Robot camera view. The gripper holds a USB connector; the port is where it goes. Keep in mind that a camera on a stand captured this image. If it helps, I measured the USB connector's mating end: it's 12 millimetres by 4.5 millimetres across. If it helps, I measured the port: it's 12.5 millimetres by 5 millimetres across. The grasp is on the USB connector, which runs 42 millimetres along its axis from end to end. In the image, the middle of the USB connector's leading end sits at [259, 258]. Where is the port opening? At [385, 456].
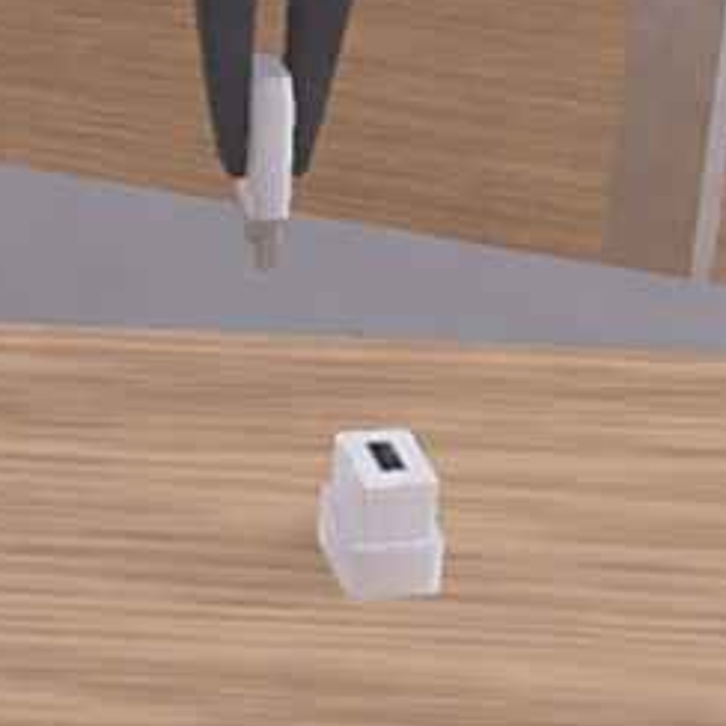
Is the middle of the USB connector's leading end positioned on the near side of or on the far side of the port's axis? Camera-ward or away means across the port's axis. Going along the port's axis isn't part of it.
Far side
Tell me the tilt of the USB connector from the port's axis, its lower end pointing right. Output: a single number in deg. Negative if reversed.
1.0
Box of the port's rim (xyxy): [365, 441, 406, 471]
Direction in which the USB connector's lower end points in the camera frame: [-0.02, 0.90, 0.43]
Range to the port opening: 47.1 cm
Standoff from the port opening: 27.1 mm
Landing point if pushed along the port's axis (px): [253, 377]
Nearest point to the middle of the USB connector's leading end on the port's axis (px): [396, 331]
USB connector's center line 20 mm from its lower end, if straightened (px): [264, 167]
